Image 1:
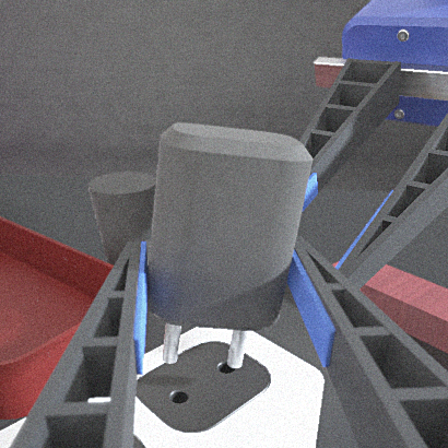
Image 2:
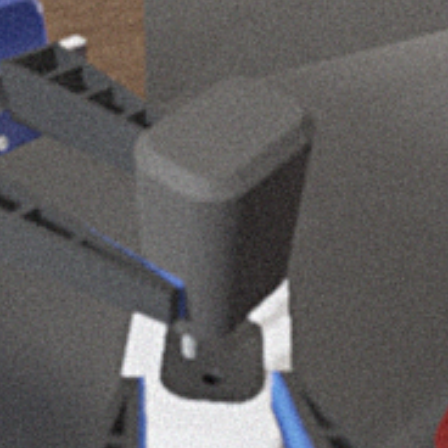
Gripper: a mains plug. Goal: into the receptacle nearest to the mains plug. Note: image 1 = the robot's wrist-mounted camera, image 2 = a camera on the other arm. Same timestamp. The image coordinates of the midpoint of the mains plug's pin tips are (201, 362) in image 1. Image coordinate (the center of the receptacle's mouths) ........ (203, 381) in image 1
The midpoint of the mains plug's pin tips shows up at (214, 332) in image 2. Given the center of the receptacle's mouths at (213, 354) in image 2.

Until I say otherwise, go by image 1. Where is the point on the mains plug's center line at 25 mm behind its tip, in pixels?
(213, 285)

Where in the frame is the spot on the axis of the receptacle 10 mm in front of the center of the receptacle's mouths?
(203, 354)

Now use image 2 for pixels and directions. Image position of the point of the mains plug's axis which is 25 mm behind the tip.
(217, 271)

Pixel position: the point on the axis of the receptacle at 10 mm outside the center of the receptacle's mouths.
(215, 328)

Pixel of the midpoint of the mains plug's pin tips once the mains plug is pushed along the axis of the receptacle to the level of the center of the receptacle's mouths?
(212, 352)

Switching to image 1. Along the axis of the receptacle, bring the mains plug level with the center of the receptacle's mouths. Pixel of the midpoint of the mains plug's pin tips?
(202, 383)

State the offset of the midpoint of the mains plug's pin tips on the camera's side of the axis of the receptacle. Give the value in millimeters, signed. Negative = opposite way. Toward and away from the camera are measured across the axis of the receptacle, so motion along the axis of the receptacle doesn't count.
1

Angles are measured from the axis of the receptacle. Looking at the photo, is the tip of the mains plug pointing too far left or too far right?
It's pointing too far left.

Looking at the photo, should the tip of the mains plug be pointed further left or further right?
It should be pointed further right.

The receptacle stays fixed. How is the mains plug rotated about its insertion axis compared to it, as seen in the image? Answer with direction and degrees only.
clockwise 38 degrees

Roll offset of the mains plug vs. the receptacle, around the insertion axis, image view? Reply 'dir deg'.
cw 38

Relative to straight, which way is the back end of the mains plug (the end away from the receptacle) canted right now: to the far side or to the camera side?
Far side
